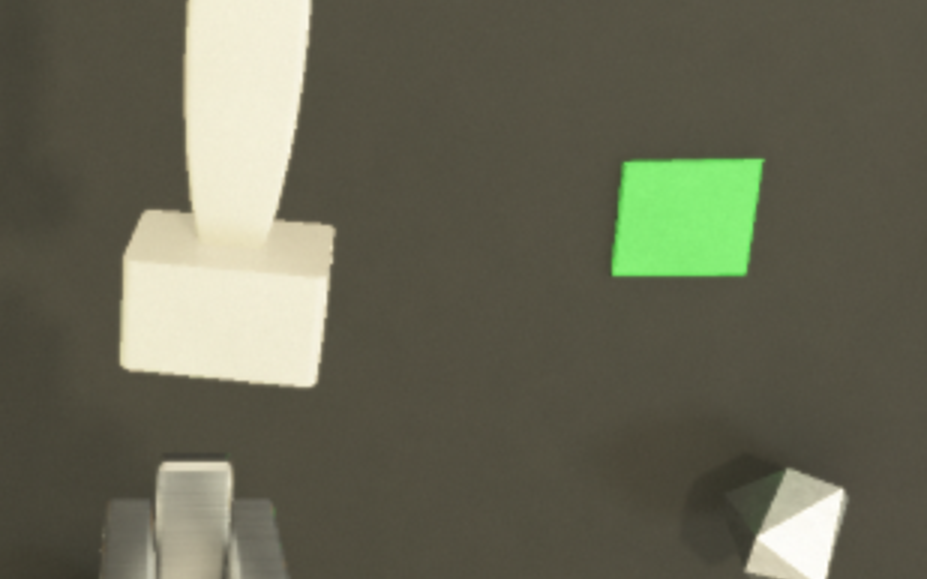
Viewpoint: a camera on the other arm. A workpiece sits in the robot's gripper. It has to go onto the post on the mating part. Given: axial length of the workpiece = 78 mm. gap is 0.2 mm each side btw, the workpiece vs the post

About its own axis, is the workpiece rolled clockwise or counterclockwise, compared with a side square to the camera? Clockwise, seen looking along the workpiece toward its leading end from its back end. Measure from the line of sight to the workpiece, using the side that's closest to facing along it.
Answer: clockwise
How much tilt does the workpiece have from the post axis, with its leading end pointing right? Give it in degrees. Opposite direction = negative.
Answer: -0.8
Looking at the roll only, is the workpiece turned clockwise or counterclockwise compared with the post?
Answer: clockwise
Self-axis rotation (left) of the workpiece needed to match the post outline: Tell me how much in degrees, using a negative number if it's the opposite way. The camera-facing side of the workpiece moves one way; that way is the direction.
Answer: -10.4
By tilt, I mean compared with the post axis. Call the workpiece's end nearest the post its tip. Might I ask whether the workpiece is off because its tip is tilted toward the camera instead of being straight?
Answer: Yes
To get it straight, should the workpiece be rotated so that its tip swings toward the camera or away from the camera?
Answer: Away from the camera
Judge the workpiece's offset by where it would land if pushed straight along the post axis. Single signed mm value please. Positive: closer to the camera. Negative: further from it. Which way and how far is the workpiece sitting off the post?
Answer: 1
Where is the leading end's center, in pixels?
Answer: x=223, y=349
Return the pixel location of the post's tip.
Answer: x=195, y=457
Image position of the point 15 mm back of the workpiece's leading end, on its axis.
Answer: x=237, y=168
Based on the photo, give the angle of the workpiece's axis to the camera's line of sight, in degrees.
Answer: 65.2
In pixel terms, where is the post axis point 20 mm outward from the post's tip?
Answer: x=206, y=246
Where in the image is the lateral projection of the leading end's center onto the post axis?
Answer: x=201, y=341
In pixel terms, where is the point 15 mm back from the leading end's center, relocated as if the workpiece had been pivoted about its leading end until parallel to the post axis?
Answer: x=234, y=176
